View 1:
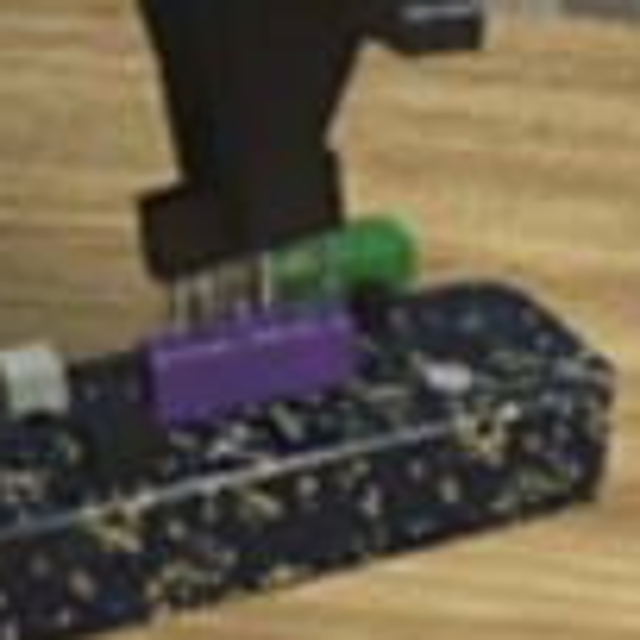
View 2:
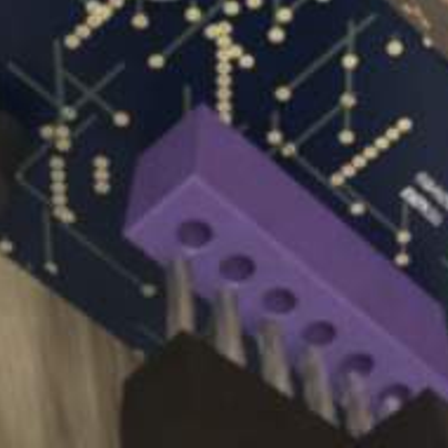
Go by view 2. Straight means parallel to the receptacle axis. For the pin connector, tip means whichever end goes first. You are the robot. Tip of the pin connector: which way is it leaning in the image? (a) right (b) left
b

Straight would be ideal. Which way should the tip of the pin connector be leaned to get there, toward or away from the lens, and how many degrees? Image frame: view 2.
Away from the lens, 2°

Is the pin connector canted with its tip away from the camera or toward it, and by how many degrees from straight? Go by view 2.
Tip toward the camera, 2°

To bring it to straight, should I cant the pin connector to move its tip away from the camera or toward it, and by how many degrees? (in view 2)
Tip away from the camera, 2°

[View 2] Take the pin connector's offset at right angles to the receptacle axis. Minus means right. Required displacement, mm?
-0.8 mm

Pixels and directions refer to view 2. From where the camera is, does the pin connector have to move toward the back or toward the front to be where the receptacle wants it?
back

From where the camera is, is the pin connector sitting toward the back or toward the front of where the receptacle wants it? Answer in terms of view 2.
front
